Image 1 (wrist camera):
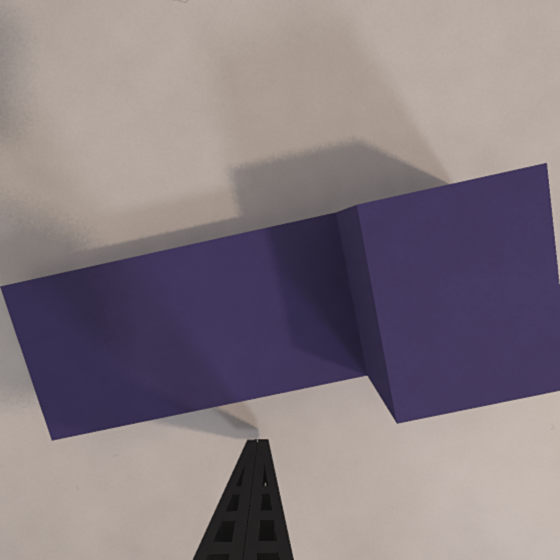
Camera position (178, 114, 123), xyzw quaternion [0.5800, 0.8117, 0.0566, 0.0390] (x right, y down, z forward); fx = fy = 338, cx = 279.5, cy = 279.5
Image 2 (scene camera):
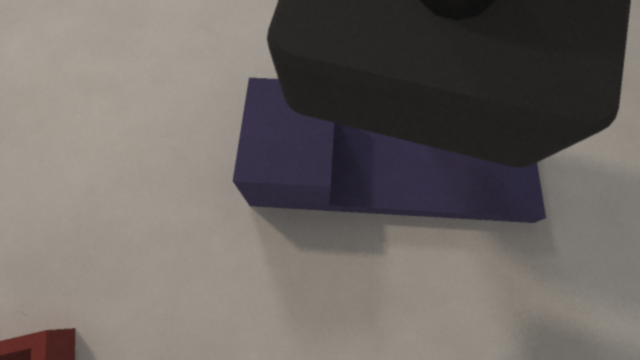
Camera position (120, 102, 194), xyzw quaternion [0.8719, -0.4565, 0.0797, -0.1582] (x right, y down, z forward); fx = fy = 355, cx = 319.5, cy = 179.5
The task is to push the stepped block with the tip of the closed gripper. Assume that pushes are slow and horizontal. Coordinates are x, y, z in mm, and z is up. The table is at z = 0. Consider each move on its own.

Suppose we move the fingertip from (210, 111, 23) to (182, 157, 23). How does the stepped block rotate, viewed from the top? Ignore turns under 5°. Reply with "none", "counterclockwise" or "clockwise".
none

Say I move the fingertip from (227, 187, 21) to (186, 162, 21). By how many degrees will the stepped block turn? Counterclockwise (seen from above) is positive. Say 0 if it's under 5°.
15

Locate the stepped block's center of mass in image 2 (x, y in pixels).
(350, 155)
